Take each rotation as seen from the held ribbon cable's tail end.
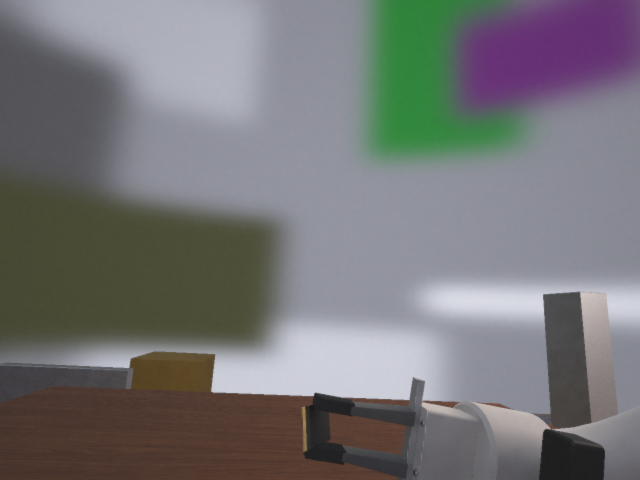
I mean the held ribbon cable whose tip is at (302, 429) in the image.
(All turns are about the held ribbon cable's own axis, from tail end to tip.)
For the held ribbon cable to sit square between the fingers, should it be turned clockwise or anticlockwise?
Anticlockwise
